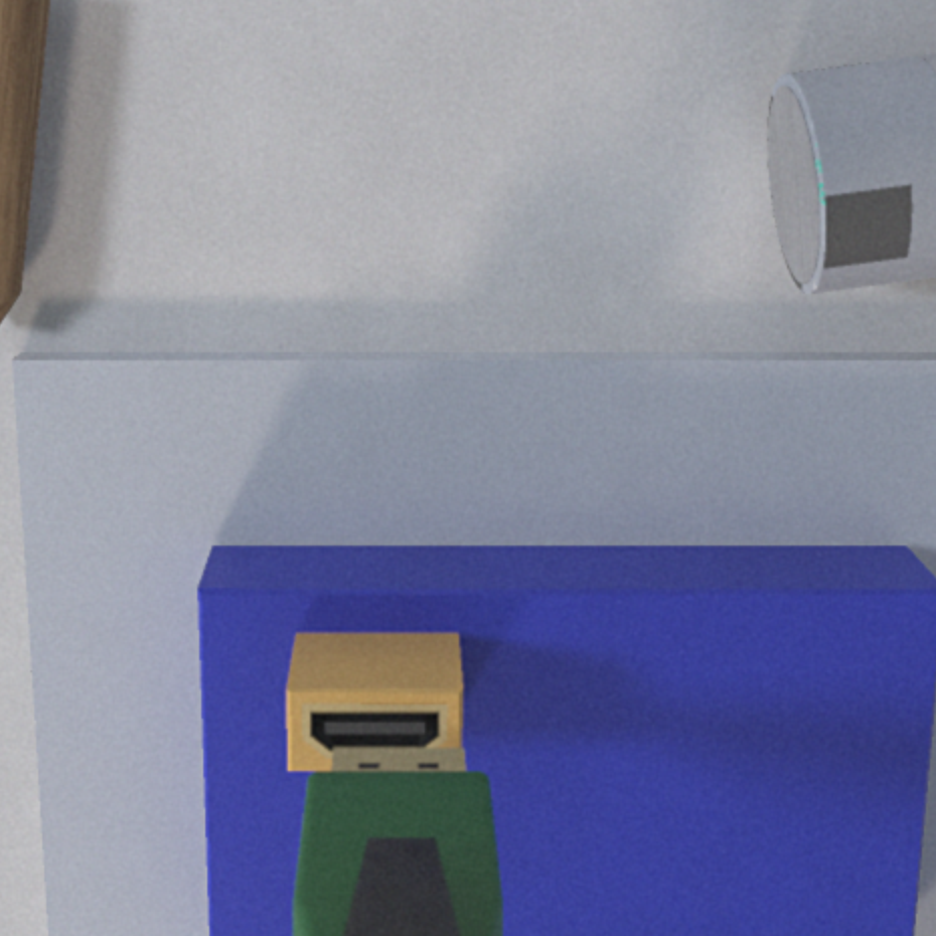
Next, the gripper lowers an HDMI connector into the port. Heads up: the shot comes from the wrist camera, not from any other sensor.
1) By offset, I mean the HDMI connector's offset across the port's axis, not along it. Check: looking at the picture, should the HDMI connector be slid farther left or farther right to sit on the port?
Farther left
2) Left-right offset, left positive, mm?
-3 mm
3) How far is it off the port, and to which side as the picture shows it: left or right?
3 mm to the right
